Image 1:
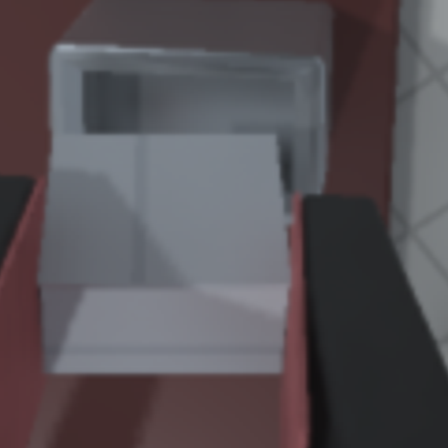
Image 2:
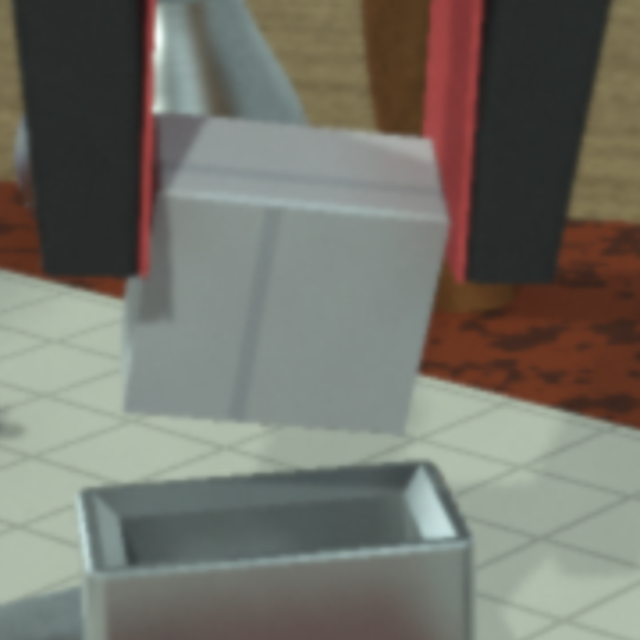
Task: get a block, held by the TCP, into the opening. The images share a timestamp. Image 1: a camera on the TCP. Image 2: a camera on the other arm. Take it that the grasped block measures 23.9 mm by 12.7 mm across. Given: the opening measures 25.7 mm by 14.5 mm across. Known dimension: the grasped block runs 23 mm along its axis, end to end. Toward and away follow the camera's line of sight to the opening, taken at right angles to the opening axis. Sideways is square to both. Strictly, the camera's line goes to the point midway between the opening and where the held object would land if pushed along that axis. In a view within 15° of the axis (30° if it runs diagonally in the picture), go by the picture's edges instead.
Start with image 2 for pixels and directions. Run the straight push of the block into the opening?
No. Tilt the block's rear end 10 degrees left and 18 degrees away from the camera, pivoting on its leading end. Twist it 2 degrees counterclockwise, as seen from its rear end. Then push it straight in.

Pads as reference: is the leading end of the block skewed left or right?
Left

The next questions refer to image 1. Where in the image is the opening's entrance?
[184, 137]

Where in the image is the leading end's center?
[164, 176]

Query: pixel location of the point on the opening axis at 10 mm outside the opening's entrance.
[171, 169]

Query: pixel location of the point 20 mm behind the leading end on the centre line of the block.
[164, 312]

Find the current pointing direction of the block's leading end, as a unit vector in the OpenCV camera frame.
[-0.01, -0.58, 0.82]

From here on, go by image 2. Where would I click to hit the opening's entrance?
[270, 513]

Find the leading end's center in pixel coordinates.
[259, 382]

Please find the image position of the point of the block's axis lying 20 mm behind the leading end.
[296, 188]

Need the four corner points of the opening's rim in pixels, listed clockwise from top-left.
[117, 497], [403, 473], [429, 530], [128, 556]

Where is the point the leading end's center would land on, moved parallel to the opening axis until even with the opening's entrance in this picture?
[265, 513]

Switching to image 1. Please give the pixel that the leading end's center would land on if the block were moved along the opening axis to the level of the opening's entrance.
[180, 137]

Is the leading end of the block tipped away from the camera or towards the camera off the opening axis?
Towards

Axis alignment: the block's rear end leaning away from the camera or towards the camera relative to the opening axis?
Away

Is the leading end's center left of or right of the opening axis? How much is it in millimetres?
Left, 0.4 mm
